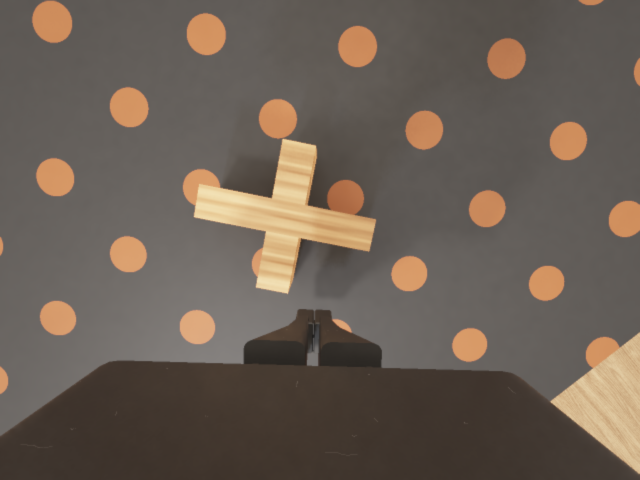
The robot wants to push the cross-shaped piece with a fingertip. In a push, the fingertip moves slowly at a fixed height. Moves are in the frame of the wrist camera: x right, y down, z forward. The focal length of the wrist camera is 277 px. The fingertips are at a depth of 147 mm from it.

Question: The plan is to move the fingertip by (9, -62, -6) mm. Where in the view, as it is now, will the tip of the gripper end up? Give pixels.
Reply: (330, 204)

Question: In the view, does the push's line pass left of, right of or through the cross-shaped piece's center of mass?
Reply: Right of it

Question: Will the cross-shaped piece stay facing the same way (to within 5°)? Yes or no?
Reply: No

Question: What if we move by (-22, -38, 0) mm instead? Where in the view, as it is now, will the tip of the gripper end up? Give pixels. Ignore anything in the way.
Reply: (272, 250)

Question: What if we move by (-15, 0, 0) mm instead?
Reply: (286, 323)

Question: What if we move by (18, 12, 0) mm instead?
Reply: (347, 345)

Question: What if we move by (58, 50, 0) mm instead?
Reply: (423, 417)

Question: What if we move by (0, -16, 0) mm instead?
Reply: (313, 293)

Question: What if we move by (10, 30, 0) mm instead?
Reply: (332, 379)
